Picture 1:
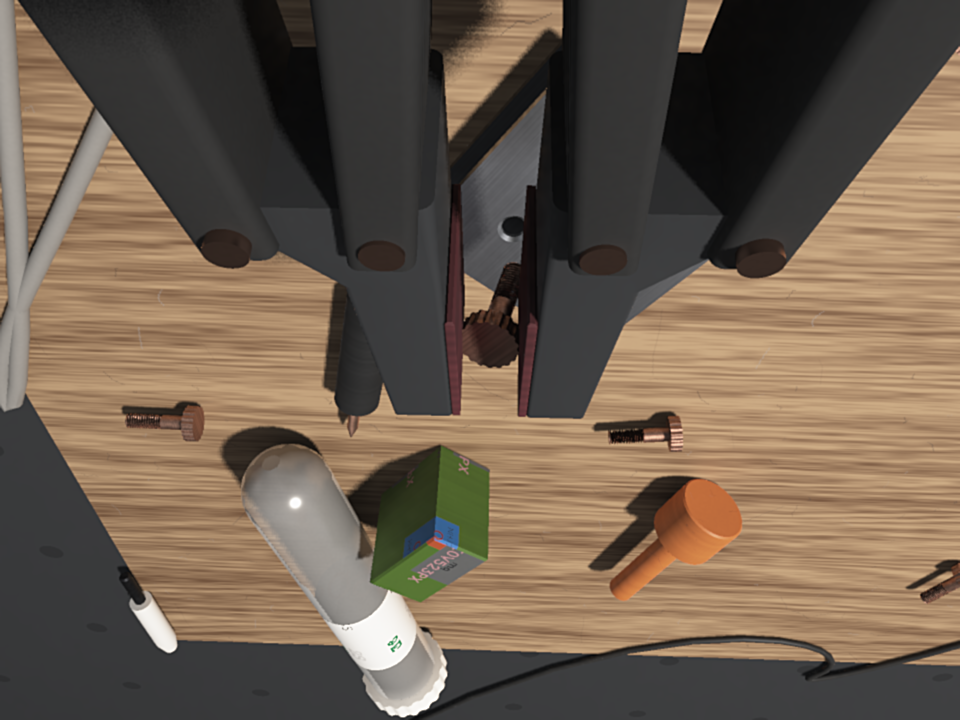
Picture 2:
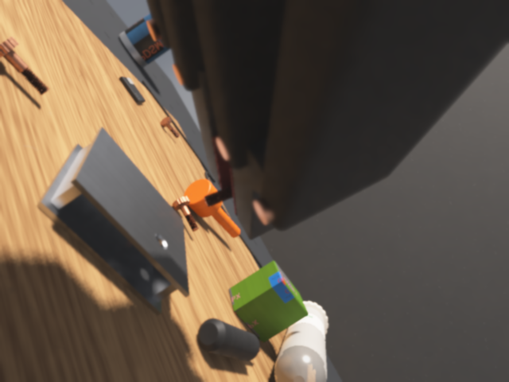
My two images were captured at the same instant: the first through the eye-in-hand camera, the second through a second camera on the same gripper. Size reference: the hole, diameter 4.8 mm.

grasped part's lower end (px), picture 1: [514, 270]
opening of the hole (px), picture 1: [513, 229]
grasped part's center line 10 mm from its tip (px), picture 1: [501, 308]
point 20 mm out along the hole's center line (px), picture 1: [514, 296]
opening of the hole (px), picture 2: [161, 241]
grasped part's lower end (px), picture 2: [206, 201]
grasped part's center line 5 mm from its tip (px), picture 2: [221, 195]
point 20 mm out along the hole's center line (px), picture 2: [210, 208]
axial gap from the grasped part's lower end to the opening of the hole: 21 mm
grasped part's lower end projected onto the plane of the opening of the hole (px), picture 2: [151, 237]
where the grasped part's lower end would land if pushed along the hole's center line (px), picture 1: [513, 199]

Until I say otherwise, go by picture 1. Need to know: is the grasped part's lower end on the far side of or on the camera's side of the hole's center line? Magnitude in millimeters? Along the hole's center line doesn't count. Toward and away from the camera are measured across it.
7 mm to the camera's side

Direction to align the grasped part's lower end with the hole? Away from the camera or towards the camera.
away

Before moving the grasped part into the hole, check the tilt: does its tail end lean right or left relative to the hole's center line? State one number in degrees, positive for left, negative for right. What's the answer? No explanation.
+13

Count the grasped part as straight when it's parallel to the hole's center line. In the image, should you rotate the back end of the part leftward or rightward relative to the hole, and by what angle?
Rightward, 13°

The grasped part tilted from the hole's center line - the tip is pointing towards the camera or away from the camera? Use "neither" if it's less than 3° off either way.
neither

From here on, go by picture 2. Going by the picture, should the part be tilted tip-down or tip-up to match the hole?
tip-down

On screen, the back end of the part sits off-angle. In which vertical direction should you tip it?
Up

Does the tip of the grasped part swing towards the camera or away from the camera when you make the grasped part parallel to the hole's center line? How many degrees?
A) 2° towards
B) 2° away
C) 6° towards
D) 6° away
C

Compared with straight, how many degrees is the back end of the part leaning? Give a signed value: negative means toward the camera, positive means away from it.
-6°

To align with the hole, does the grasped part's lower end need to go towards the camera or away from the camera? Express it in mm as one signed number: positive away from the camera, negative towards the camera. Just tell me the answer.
+6
